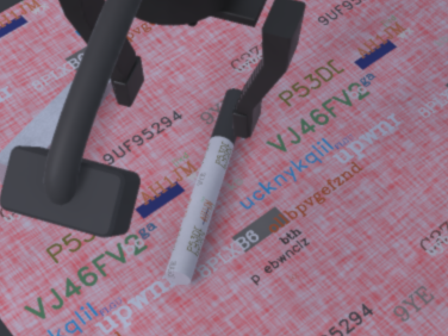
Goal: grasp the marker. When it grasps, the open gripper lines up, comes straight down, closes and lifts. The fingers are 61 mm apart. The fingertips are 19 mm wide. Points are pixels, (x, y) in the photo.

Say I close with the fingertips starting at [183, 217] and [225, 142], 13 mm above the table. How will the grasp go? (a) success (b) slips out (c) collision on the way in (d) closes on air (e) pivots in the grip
c
